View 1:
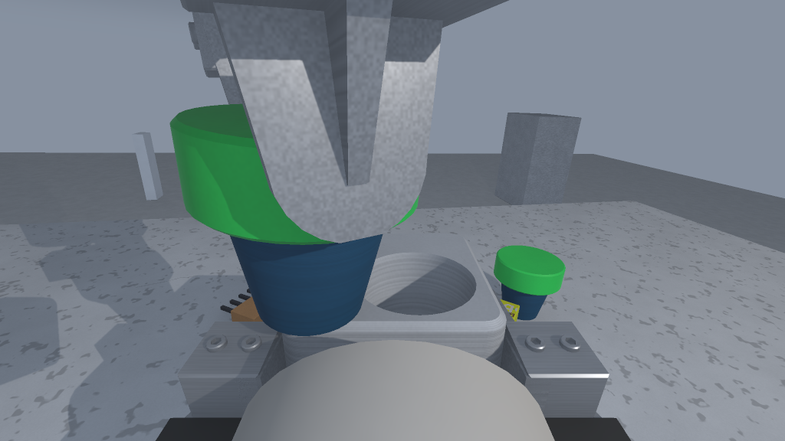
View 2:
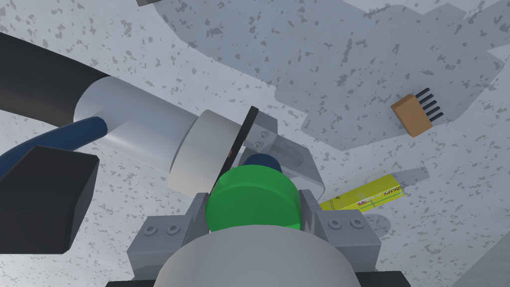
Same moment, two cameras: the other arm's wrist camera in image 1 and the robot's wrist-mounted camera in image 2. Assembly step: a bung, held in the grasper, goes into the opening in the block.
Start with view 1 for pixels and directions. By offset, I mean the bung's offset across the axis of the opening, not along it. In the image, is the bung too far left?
Yes

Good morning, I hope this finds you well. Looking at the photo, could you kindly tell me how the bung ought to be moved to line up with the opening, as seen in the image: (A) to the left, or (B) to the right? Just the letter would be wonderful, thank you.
B

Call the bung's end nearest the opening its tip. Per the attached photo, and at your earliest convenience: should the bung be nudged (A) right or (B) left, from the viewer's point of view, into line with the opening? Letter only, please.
A

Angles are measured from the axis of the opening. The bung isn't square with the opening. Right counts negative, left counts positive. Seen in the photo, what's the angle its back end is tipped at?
-4.7°

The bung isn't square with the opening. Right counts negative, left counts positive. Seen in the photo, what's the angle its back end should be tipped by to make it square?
4.7°

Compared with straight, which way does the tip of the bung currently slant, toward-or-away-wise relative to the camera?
Away from the camera

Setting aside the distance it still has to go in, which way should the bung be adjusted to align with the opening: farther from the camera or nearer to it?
Farther

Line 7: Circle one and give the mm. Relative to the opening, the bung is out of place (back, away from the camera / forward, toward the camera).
Forward, toward the camera, 10.1 mm

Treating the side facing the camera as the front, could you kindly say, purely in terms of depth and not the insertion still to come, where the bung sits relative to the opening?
In front of it
